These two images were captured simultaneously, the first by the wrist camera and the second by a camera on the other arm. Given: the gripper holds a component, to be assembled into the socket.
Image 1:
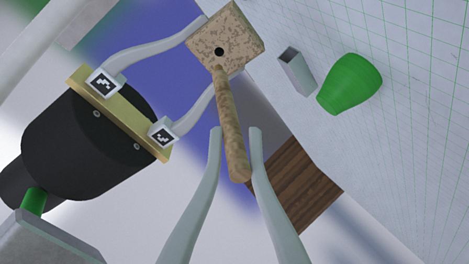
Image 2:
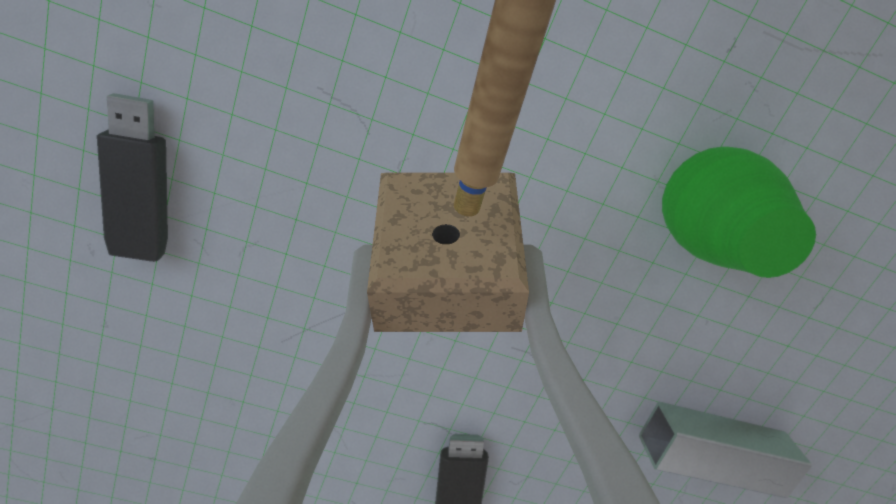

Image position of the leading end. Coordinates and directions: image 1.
(218, 68)
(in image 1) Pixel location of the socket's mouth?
(219, 51)
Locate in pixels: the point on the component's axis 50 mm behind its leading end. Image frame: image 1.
(230, 128)
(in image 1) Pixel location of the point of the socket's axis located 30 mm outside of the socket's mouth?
(216, 75)
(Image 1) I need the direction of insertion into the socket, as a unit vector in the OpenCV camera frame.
[0.01, -0.60, 0.80]
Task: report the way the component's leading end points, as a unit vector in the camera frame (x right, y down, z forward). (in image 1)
[-0.15, -0.68, 0.72]
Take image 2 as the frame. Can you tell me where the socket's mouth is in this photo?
(446, 234)
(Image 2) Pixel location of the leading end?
(466, 207)
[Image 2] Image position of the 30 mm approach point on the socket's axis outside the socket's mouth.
(445, 111)
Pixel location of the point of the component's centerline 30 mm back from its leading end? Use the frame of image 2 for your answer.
(508, 60)
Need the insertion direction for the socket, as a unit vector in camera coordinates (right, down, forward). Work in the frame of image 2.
[0.00, 0.65, 0.76]
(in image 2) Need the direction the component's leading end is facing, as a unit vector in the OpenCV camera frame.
[-0.19, 0.69, 0.70]
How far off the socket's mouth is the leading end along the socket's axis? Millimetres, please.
11 mm
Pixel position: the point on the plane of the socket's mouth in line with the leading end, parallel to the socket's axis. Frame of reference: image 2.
(465, 245)
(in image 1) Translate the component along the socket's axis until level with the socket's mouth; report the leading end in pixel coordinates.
(219, 60)
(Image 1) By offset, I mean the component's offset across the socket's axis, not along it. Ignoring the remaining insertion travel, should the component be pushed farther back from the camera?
No.
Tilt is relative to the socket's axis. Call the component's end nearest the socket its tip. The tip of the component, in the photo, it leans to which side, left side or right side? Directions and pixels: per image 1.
left
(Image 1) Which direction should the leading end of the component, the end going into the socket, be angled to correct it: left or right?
right
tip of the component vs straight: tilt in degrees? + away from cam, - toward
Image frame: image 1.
-5°
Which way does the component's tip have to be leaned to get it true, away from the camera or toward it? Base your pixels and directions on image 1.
Away
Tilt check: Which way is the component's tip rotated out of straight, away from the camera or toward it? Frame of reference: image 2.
The tip is rotated 4° toward the camera.
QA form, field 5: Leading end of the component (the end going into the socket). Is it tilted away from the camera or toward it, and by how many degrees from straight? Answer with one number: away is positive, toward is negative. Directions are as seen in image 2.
-4°
